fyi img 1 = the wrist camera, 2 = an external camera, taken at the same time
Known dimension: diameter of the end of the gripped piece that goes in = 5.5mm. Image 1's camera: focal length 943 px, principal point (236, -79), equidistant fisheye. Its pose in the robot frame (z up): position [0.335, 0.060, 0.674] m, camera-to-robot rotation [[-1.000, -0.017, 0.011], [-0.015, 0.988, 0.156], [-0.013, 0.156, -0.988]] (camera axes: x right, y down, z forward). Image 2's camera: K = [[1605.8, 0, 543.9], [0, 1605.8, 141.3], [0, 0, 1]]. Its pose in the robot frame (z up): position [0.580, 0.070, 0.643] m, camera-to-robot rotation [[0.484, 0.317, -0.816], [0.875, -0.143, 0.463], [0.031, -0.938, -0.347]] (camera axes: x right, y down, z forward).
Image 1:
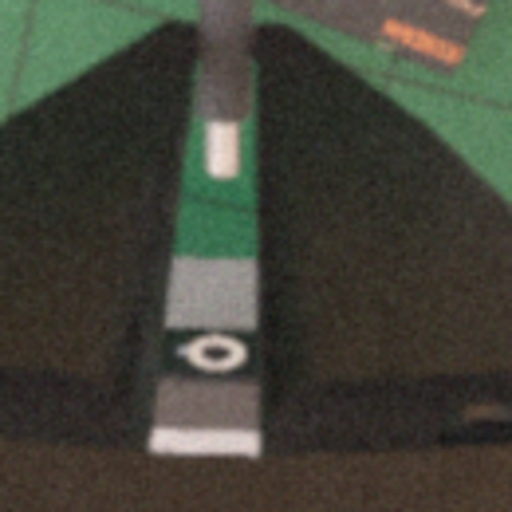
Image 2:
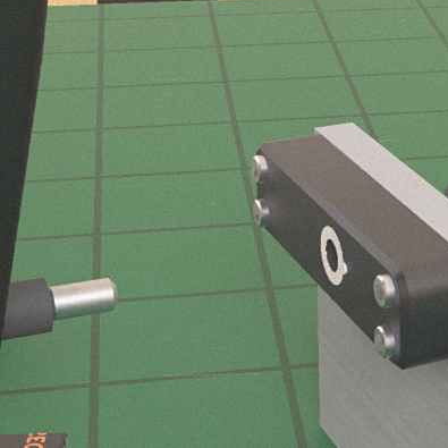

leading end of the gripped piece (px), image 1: (223, 172)
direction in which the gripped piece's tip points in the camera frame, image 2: [0.88, -0.12, 0.46]
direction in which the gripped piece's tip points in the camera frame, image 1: [-0.02, 0.98, 0.18]
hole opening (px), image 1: (216, 352)
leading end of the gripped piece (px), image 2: (114, 293)
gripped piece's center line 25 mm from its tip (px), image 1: (226, 34)
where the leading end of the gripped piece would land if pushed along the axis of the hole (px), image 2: (330, 253)
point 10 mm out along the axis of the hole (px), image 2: (277, 265)
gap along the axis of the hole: 37.9 mm
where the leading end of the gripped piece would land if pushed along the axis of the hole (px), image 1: (221, 353)
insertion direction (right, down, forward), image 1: [-0.01, 0.99, 0.16]
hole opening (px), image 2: (332, 255)
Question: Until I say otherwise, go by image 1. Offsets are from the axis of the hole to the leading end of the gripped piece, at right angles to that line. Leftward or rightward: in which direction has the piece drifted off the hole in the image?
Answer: Rightward
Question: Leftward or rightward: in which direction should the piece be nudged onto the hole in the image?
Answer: Leftward
